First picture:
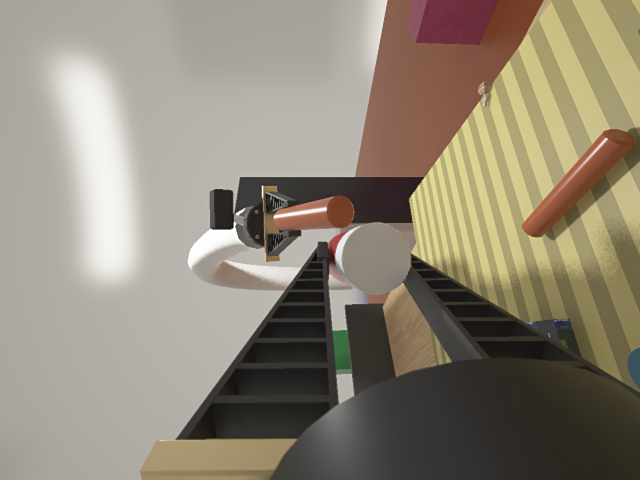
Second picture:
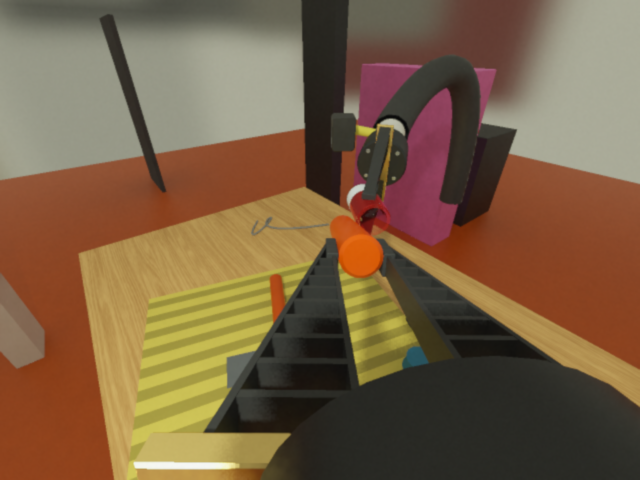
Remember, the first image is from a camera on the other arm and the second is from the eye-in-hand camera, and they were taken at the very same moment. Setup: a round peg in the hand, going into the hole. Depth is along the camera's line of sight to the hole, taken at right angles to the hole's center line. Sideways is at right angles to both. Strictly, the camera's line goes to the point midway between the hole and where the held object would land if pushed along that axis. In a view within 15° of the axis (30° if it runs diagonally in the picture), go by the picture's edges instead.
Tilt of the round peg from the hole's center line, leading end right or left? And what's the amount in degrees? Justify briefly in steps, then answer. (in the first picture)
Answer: Leading end at (342, 211)
50 mm back along its center line: (310, 216)
If it were straight, that would be at (330, 220)
The difference has a component of 20.1 px left
At about 1.17 px/mm, that's 20.1 / 1.17 = 17.2 mm
Its rear end leans asin(17.2 / 50) = 20° that way, so its leading end points right
=> right, 20°

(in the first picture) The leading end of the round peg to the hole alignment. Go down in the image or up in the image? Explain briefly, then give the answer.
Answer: Leading end at (342, 211), hole at (349, 257)
Gap along the axis ≈ 14.1 mm
Pushed straight in, it lands at (346, 208)
Its miss has a component of 48.7 px up in the image
Scale that way ≈ 1.57 px/mm
Offset = 48.7 / 1.57 = 31.0 mm
=> down

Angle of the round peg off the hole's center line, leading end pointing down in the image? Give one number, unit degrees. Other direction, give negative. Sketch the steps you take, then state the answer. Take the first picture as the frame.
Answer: Leading end at (342, 211)
50 mm back along its center line: (310, 216)
If it were straight, that would be at (330, 220)
The difference has a component of 3.2 px up in the image
At about 1.18 px/mm, that's 3.2 / 1.18 = 2.7 mm
Its rear end leans asin(2.7 / 50) = 3° that way, so its leading end points down in the image
=> 3

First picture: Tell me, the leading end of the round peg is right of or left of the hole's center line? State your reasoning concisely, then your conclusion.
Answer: Leading end at (342, 211), hole at (349, 257)
Gap along the axis ≈ 14.1 mm
Pushed straight in, it lands at (346, 208)
Its miss has a component of 2.6 px left
Scale that way ≈ 1.54 px/mm
Offset = 2.6 / 1.54 = 1.7 mm
=> left

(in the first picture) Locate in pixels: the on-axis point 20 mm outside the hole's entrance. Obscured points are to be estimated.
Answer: (342, 256)

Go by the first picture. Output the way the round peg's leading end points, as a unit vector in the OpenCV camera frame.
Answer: [0.46, 0.01, -0.89]

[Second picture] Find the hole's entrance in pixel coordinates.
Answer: (373, 220)

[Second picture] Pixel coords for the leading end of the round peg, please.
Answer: (342, 227)

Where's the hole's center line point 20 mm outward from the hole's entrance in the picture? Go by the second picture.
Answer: (378, 230)

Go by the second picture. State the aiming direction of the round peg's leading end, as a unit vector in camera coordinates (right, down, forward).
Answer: [-0.01, -0.17, 0.99]

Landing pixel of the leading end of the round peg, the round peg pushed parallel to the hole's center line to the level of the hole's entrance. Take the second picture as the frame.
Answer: (340, 220)
